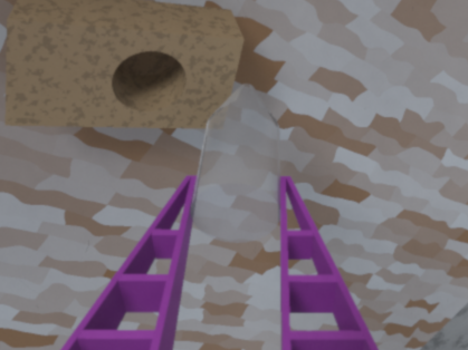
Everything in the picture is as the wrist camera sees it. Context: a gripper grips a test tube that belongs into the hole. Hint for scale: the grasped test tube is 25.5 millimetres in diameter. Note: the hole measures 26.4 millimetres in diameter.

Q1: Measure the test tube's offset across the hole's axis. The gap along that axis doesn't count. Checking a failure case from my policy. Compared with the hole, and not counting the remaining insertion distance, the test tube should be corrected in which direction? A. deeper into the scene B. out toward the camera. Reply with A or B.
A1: B
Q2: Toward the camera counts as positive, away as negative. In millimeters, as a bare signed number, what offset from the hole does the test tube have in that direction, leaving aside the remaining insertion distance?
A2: -12.2
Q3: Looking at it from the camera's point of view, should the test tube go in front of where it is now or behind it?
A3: front
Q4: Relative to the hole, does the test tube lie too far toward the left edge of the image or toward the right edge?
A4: It lies too far toward the right edge.
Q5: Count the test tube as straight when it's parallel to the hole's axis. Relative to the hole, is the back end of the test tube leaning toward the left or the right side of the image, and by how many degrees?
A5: Toward the left side, 15 degrees
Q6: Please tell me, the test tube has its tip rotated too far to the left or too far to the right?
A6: Too far to the right.
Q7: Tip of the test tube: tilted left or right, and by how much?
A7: Right by 15°
